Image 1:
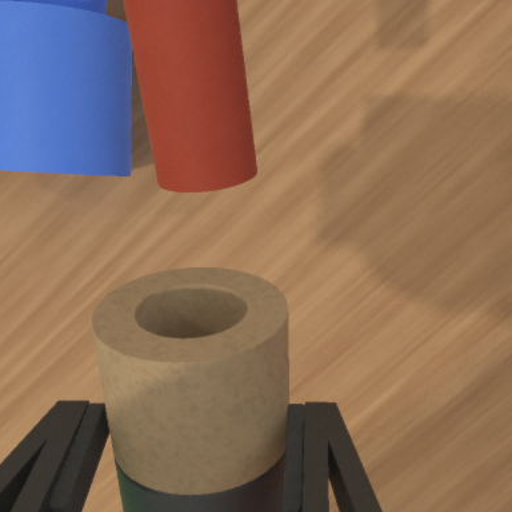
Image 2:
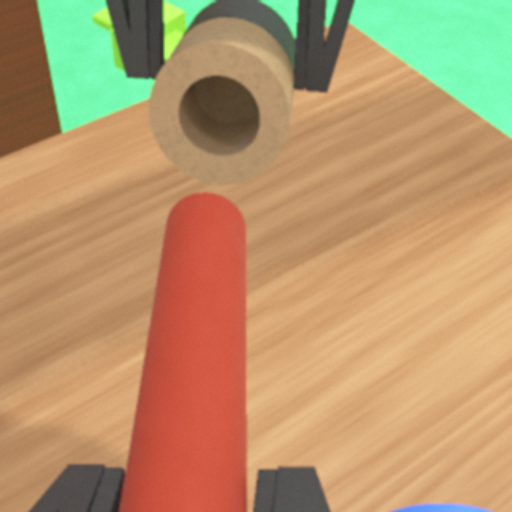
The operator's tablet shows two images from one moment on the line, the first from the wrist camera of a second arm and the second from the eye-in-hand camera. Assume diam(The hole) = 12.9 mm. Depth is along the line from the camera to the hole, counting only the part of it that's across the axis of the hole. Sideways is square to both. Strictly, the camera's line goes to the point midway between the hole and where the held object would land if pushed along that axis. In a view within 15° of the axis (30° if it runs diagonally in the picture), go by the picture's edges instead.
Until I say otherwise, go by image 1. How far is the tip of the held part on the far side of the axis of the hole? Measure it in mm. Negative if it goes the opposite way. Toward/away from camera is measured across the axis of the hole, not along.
14.0
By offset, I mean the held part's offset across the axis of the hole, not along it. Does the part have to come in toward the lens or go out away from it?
in
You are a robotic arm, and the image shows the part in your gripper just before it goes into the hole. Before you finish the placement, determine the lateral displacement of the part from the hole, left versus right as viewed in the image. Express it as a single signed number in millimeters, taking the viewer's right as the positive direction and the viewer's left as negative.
+3.2 mm
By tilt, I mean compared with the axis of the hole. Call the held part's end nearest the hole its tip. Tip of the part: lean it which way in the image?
Left
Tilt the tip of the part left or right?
Left
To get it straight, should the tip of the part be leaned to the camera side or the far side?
Lean it 3° to the far side.
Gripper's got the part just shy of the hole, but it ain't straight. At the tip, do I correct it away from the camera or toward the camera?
Away
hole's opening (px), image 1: (191, 309)
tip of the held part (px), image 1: (207, 176)
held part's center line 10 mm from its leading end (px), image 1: (195, 94)
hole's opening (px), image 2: (219, 117)
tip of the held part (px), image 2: (206, 229)
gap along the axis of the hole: 11.0 mm
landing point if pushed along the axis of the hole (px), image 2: (214, 202)
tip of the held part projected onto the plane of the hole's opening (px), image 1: (213, 256)
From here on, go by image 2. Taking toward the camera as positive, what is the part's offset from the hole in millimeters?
-13.9 mm
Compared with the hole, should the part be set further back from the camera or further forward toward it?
Further forward
